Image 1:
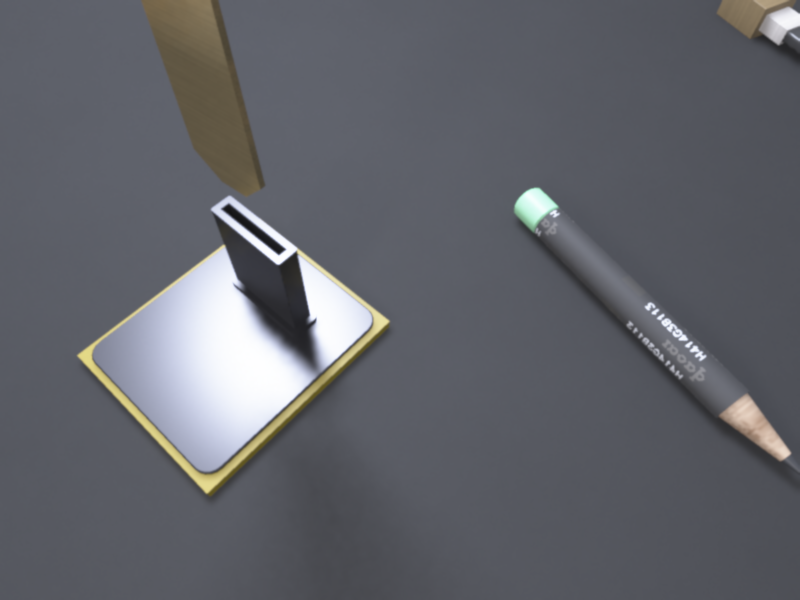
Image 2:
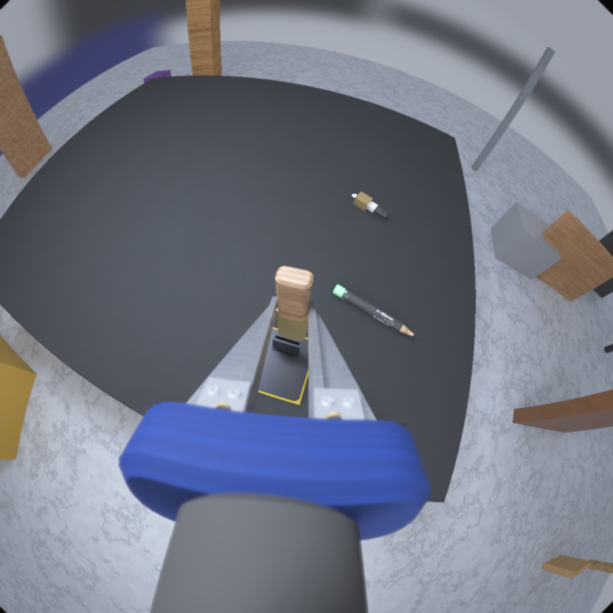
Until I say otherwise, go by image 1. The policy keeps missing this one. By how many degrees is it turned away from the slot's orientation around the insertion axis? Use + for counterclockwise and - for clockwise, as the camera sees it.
3°
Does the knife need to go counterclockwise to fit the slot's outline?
No
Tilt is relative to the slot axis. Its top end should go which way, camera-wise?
Toward the camera.
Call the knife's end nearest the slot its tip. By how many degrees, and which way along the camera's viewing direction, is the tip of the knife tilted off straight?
4° toward the camera
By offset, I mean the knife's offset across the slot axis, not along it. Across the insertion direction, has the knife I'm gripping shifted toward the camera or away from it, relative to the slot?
It has shifted toward the camera.
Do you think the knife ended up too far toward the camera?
Yes
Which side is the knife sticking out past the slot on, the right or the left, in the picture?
left
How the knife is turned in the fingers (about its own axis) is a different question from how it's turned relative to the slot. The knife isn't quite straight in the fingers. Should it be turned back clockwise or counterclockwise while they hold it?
It should be turned back counterclockwise, 9 degrees.
